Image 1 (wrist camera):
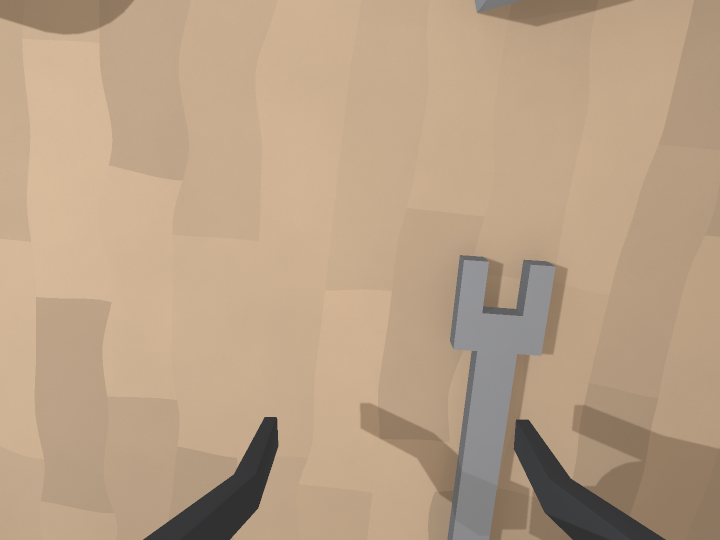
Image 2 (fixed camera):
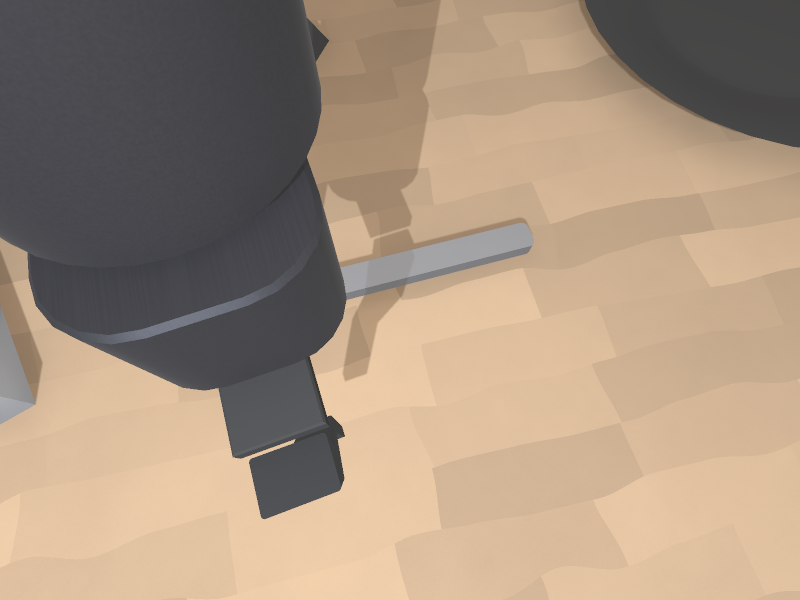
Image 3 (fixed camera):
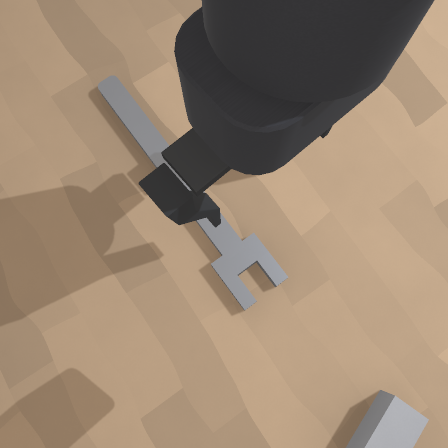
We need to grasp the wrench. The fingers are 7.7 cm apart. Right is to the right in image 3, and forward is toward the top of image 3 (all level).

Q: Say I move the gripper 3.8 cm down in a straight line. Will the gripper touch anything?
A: Yes
